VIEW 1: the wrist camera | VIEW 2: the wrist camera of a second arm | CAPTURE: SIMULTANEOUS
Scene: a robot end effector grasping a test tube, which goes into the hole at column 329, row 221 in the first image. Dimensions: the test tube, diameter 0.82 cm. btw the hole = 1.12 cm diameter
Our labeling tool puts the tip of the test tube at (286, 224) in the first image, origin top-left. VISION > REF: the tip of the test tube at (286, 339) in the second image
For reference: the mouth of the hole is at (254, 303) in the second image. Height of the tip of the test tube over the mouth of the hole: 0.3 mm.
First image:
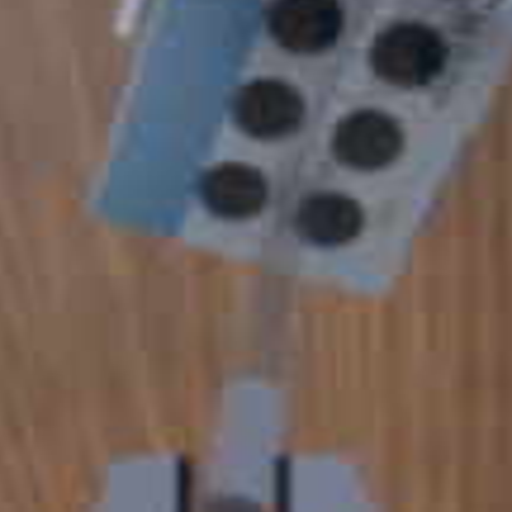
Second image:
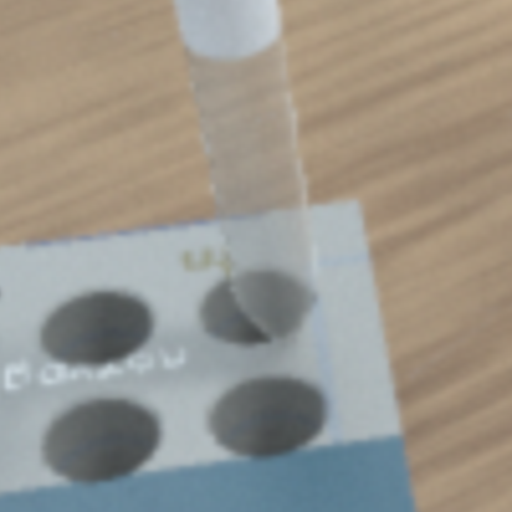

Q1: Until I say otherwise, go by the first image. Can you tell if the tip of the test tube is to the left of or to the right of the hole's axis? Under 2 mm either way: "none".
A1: Left
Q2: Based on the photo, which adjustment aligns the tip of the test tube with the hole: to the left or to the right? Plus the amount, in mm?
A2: Right, 6.8 mm
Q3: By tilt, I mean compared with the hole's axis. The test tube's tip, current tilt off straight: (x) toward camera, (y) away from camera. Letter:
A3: y
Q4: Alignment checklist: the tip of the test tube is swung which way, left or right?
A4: right
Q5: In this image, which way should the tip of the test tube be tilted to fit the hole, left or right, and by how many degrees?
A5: Left, 5 degrees
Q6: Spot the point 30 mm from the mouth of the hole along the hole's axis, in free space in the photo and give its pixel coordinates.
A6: (333, 354)
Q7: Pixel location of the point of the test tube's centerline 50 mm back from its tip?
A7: (244, 455)
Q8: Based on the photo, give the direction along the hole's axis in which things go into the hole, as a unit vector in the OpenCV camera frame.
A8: [0.05, -0.61, 0.79]
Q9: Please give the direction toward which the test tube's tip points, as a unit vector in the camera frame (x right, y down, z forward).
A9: [0.14, -0.58, 0.80]
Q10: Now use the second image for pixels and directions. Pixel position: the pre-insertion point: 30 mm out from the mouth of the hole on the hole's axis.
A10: (210, 59)
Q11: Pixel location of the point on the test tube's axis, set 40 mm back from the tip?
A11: (230, 27)
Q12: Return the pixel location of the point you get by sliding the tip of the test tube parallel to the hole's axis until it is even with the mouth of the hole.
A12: (286, 341)
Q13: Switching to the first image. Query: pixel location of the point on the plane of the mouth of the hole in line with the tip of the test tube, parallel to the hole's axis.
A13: (286, 223)
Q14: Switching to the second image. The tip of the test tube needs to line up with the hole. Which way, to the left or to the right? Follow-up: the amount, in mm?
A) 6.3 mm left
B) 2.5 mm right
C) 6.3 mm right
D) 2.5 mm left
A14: D
